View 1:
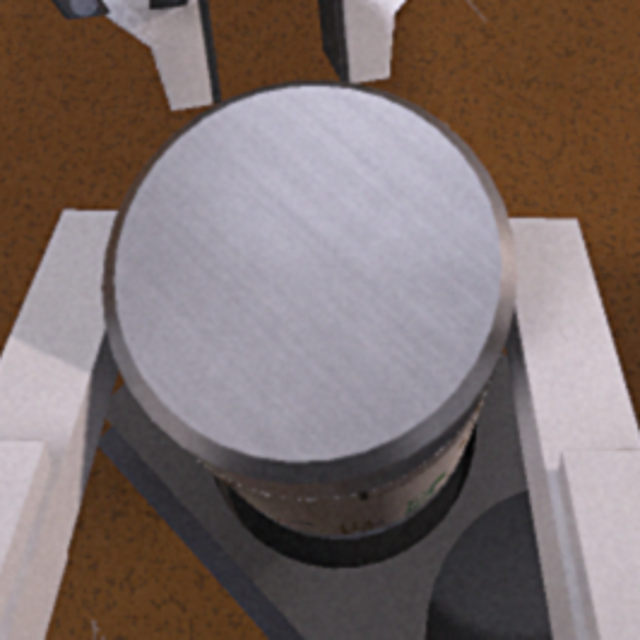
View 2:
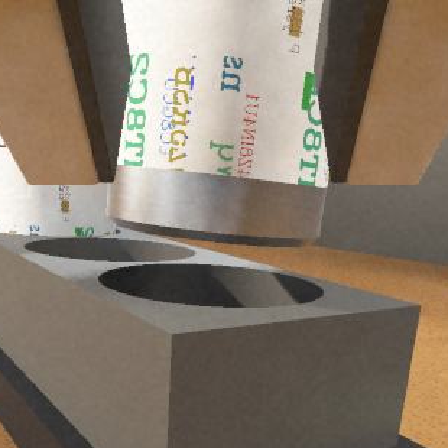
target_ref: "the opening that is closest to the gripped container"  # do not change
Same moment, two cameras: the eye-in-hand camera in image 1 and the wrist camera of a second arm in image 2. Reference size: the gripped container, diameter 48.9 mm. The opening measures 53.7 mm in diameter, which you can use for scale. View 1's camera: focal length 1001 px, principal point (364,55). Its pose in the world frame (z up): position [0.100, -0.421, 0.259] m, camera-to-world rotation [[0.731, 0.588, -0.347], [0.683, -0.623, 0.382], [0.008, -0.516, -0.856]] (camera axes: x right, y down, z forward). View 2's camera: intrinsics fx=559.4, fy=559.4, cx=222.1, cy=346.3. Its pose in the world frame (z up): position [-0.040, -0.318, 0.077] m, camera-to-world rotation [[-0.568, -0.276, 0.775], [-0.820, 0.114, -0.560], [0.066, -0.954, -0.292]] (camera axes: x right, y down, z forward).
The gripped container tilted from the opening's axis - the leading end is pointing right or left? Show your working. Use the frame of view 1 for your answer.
Leading end at (341,396)
50 mm back along its center line: (325,329)
If it were straight, that would be at (337,320)
The difference has a component of 12.4 px left
At about 6.87 px/mm, that's 12.4 / 6.87 = 1.8 mm
Its upper end leans asin(1.8 / 50) = 2° that way, so its leading end points right
Answer: right
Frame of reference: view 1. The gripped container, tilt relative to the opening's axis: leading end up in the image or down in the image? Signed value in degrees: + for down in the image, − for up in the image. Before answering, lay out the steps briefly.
Leading end at (341,396)
50 mm back along its center line: (325,329)
If it were straight, that would be at (337,320)
The difference has a component of 8.6 px down in the image
At about 6.82 px/mm, that's 8.6 / 6.82 = 1.3 mm
Its upper end leans asin(1.3 / 50) = 1° that way, so its leading end points up in the image
Answer: -1
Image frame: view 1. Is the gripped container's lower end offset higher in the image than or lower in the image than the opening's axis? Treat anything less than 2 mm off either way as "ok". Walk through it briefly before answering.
Leading end at (341,396), opening at (341,417)
Gap along the axis ≈ 11.8 mm
Pushed straight in, it lands at (342,410)
Its miss has a component of 7.5 px up in the image
Scale that way ≈ 5.24 px/mm
Offset = 7.5 / 5.24 = 1.4 mm
Answer: ok
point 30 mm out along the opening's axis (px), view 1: (339,381)
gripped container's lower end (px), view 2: (212,232)
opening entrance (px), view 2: (211,281)
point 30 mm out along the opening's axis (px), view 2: (219,150)
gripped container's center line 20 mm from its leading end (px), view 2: (222,141)
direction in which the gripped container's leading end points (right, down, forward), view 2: [-0.11, 0.96, 0.27]
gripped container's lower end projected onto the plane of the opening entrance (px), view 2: (209,282)
